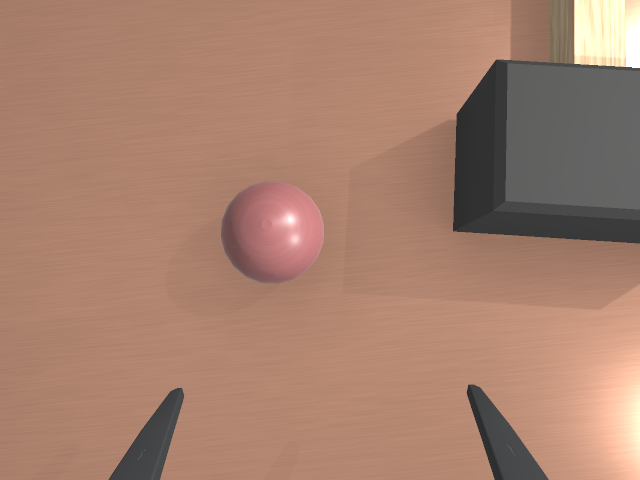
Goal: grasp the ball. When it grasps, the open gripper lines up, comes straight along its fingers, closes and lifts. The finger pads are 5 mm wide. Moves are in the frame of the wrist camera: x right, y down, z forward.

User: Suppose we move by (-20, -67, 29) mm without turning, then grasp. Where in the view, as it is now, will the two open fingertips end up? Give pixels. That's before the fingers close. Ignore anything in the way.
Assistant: (153, 187) and (389, 184)

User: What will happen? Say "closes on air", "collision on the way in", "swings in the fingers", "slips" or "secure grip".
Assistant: closes on air
